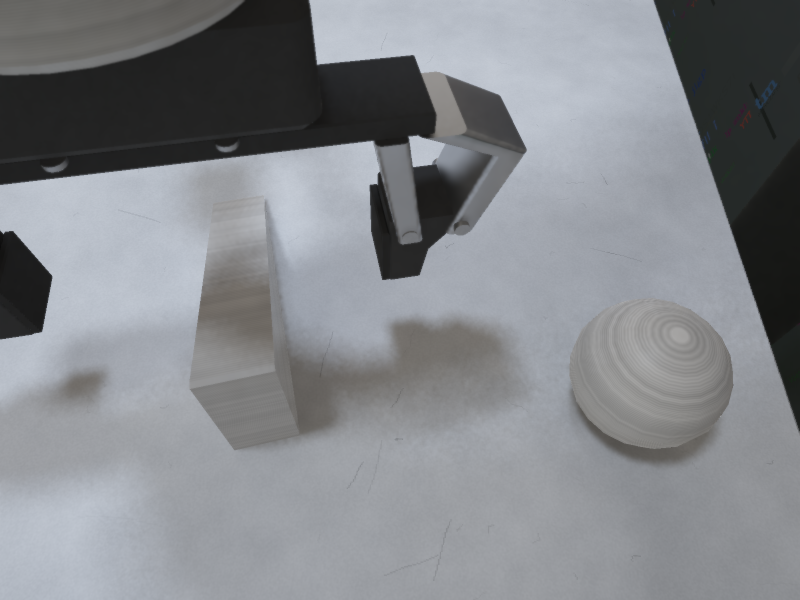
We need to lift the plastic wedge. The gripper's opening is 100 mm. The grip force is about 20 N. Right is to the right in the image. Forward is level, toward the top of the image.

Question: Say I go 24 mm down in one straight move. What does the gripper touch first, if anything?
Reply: Nothing
